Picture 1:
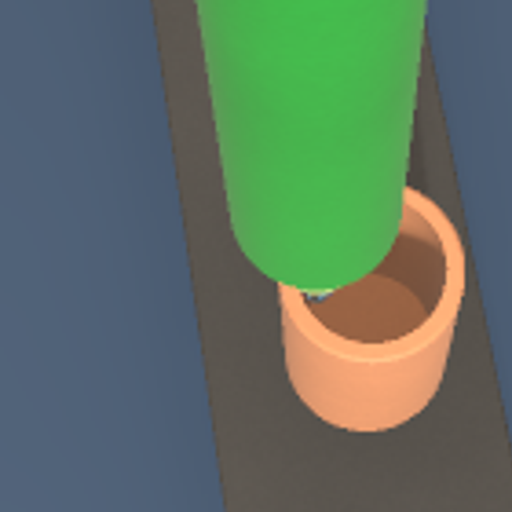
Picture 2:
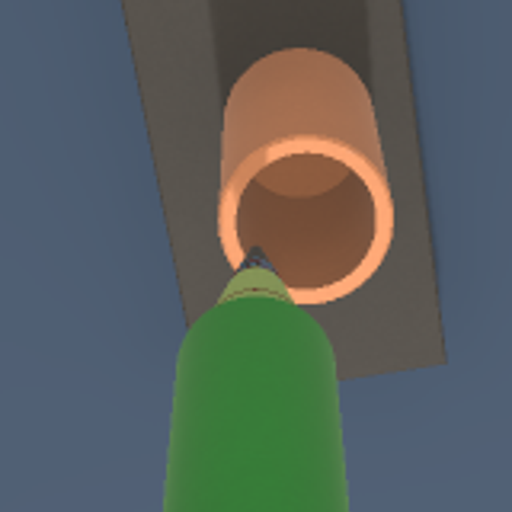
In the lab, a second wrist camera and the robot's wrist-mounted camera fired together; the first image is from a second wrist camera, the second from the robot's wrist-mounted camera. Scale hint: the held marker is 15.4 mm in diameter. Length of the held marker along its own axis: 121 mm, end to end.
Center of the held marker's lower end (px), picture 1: (317, 296)
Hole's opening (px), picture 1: (371, 268)
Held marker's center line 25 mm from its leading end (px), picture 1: (316, 232)
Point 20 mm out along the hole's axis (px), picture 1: (375, 215)
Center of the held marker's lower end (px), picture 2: (256, 251)
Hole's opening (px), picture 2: (306, 222)
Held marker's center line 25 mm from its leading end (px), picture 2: (256, 335)
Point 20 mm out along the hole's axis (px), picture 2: (310, 285)
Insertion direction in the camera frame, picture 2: [0.00, -0.51, 0.86]
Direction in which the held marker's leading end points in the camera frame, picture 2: [0.00, -0.51, 0.86]
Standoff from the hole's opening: 0.6 mm
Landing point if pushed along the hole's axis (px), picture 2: (256, 249)
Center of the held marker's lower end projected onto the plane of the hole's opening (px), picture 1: (317, 298)

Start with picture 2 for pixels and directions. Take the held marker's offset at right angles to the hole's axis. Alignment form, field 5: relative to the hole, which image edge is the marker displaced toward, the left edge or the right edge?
Left edge

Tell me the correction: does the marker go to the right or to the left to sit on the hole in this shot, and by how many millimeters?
To the right, 5.8 millimeters

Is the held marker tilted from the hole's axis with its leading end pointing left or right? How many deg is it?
0°

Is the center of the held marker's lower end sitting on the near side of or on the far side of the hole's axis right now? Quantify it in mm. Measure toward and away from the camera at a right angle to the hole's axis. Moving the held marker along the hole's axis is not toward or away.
3.0 mm to the far side

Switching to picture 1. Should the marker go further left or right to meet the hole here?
right

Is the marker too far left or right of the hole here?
left
